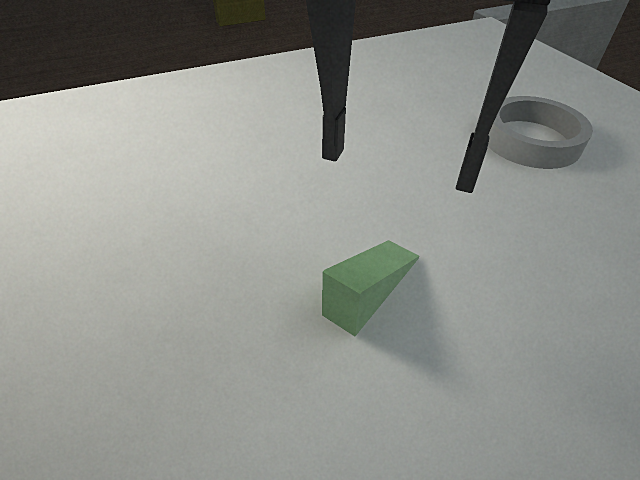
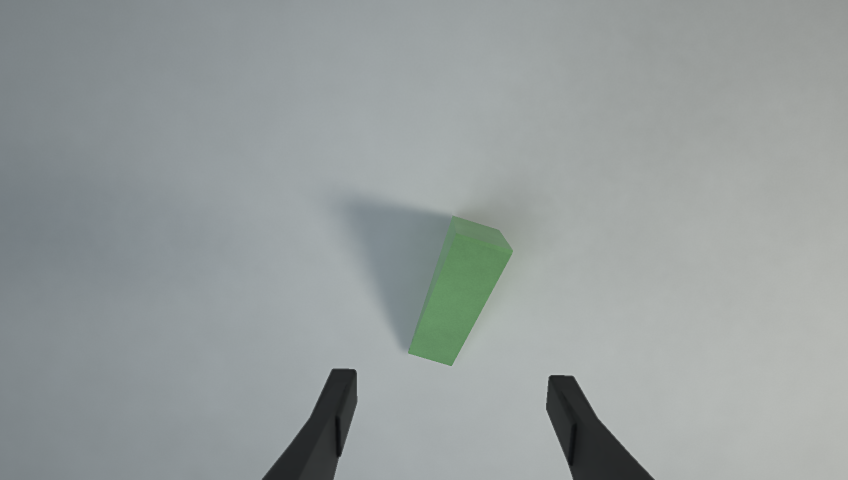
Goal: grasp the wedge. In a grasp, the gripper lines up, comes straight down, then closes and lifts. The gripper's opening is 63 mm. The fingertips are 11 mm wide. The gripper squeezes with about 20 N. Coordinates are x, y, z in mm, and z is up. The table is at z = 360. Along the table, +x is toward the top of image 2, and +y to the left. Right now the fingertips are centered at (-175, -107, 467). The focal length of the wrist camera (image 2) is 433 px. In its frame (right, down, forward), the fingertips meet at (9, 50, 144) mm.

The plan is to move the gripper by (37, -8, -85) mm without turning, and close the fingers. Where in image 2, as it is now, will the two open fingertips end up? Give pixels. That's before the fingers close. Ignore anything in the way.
(400, 227) and (525, 230)

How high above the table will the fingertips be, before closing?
23 mm

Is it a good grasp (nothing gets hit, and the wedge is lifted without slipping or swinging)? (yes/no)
yes

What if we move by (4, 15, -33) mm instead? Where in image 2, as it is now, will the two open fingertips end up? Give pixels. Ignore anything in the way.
(335, 331) and (489, 336)
